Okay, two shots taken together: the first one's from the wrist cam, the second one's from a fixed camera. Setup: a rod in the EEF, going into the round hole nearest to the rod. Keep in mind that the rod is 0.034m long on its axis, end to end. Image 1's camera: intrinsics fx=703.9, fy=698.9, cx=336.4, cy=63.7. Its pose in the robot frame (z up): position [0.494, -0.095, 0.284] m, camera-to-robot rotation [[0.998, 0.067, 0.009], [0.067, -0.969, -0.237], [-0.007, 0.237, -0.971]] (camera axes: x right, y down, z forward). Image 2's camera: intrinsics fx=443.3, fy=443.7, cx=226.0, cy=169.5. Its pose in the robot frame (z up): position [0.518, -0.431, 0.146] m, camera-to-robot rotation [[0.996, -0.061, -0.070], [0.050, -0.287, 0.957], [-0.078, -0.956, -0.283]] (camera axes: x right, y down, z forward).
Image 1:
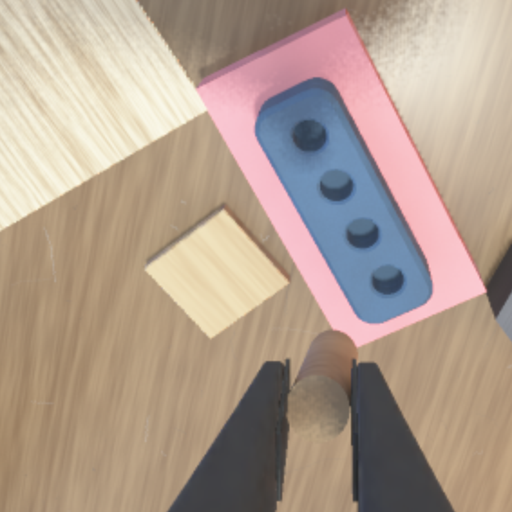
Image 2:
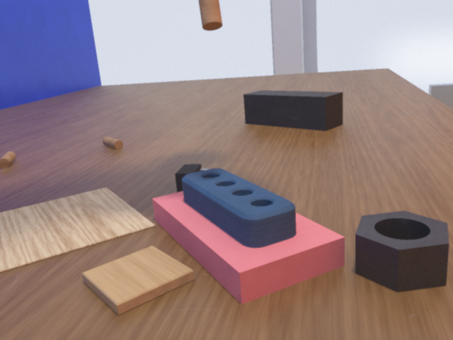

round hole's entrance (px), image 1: [336, 187]
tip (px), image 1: [333, 355]
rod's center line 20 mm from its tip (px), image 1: [325, 383]
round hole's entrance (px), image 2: [225, 182]
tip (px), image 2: [212, 26]
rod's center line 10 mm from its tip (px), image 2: [209, 8]
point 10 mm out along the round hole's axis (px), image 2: [224, 166]
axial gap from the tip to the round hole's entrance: 0.0858 m
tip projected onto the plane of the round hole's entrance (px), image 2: [225, 183]
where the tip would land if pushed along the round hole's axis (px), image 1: [336, 190]
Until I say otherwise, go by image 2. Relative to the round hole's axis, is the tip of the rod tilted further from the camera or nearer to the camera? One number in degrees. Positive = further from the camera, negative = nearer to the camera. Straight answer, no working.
-22
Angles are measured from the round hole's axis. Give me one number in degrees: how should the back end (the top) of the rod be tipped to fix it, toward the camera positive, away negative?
+22°
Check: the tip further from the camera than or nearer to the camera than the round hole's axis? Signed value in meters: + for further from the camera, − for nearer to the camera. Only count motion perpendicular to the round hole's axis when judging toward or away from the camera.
-0.0012
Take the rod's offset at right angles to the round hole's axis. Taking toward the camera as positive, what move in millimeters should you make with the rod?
-1.2 mm
